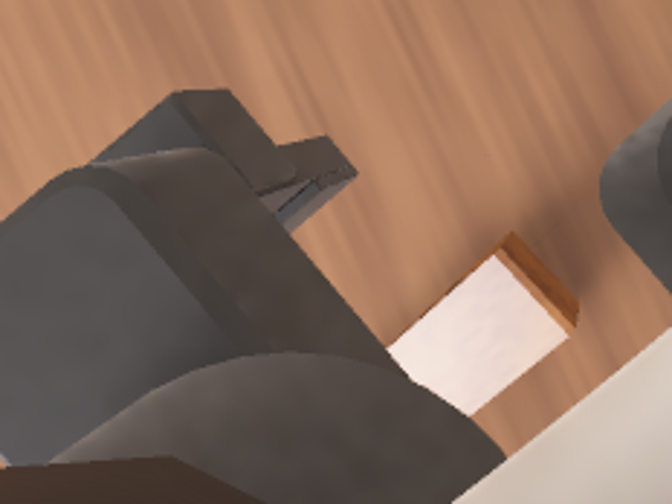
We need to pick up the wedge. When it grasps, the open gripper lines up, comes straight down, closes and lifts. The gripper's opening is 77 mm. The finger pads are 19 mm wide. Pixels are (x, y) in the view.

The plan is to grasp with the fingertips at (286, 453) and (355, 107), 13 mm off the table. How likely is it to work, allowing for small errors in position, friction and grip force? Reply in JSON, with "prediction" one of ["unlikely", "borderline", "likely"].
{"prediction": "unlikely"}
